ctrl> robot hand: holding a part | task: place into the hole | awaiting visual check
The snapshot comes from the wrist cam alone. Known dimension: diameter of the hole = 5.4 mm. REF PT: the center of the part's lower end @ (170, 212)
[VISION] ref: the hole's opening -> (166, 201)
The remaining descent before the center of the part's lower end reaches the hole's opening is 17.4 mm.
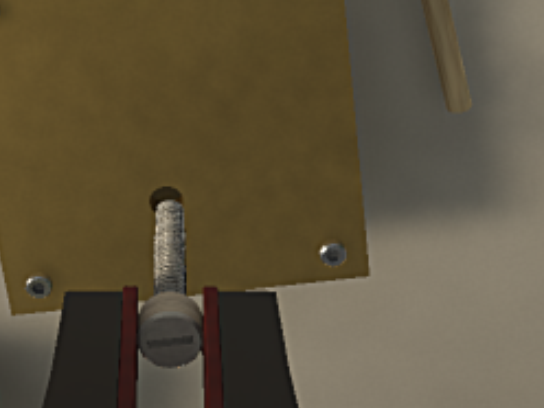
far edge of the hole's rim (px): (166, 216)
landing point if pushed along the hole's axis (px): (170, 143)

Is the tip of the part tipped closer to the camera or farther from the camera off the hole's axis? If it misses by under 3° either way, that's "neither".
neither
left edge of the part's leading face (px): (155, 212)
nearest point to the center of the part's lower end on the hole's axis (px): (166, 275)
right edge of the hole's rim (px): (183, 201)

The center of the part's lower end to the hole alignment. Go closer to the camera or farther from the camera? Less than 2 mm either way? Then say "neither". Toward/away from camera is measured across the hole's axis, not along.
farther

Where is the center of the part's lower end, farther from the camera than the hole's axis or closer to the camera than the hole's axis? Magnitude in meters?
closer, 0.0101 m
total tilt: 1°
